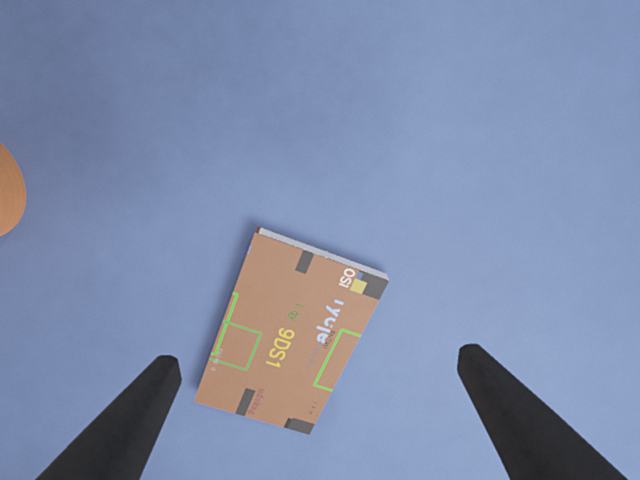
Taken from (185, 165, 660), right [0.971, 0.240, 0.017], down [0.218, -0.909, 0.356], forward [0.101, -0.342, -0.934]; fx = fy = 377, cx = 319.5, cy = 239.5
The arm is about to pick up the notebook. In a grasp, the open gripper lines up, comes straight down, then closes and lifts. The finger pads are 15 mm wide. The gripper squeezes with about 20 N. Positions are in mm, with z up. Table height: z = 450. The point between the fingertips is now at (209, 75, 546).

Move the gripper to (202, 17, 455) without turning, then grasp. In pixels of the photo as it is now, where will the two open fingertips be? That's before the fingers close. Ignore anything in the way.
(206, 344) and (365, 338)

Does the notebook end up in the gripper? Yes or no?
Yes

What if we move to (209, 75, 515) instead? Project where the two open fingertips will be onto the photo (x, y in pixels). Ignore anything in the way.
(203, 322) and (432, 314)

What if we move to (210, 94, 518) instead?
(209, 289) and (452, 280)
